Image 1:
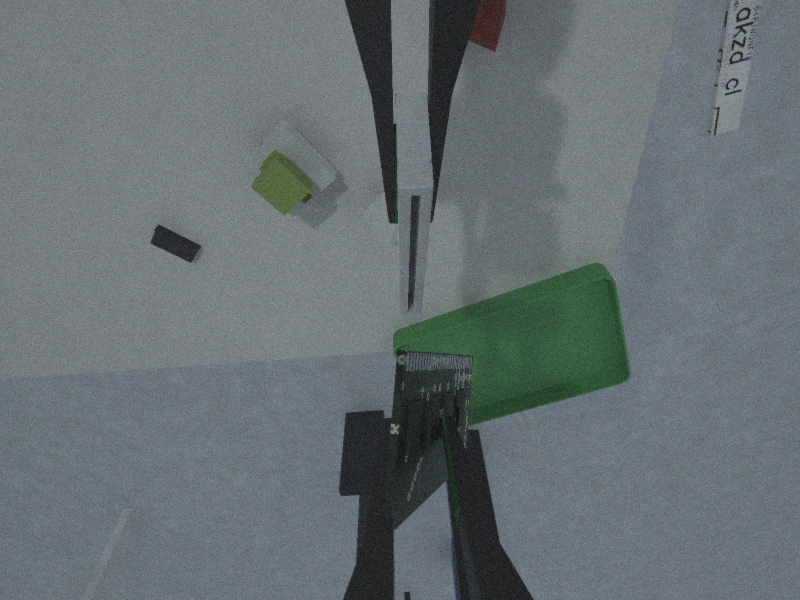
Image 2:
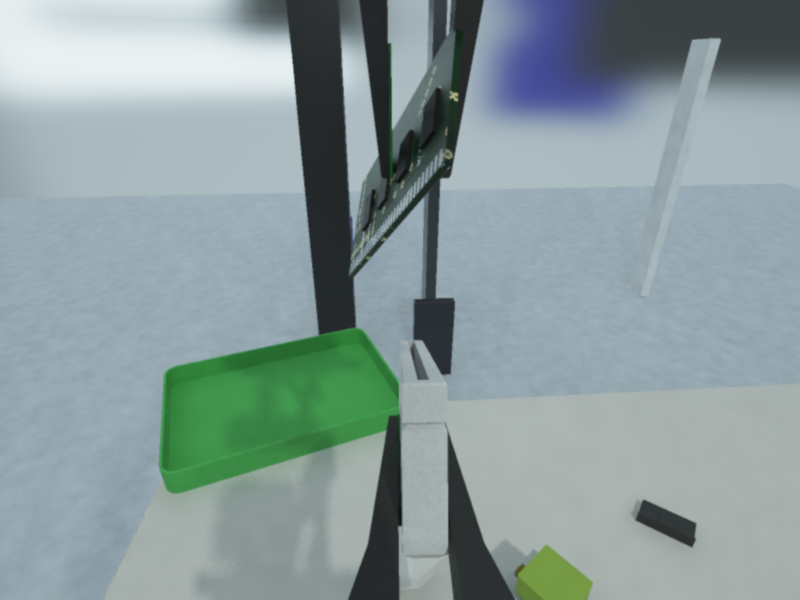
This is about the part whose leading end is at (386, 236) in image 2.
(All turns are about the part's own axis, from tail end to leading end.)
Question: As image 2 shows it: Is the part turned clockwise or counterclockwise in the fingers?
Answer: clockwise
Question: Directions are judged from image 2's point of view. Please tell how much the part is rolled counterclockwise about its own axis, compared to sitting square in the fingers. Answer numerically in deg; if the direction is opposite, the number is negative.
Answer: -21
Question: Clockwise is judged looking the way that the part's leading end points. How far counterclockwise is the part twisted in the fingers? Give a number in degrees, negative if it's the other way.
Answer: 21
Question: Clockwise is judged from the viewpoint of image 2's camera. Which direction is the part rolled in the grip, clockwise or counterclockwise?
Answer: clockwise
